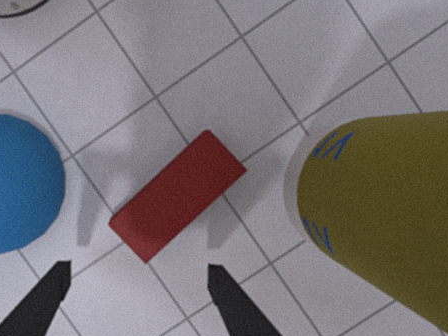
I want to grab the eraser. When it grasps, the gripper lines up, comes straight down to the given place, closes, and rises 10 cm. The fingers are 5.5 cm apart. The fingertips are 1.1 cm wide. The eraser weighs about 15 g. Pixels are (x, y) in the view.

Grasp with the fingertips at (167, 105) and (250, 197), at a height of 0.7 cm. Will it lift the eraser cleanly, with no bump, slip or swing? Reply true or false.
true
